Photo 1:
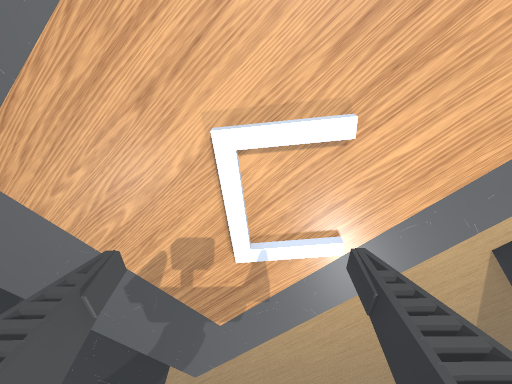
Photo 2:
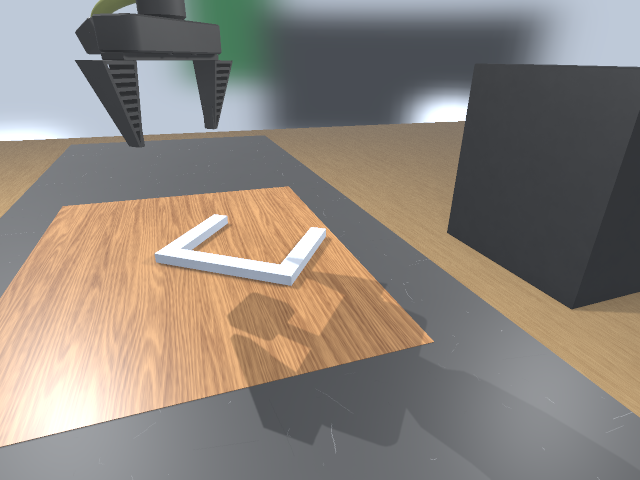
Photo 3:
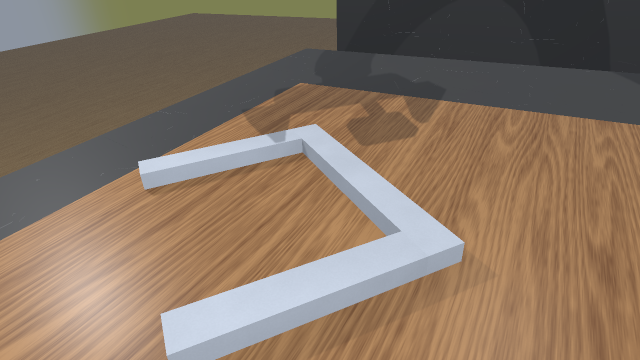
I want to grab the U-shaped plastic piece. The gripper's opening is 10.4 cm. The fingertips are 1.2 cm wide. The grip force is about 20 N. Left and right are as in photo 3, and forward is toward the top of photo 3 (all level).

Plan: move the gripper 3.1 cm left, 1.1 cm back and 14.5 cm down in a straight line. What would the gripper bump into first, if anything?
The U-shaped plastic piece
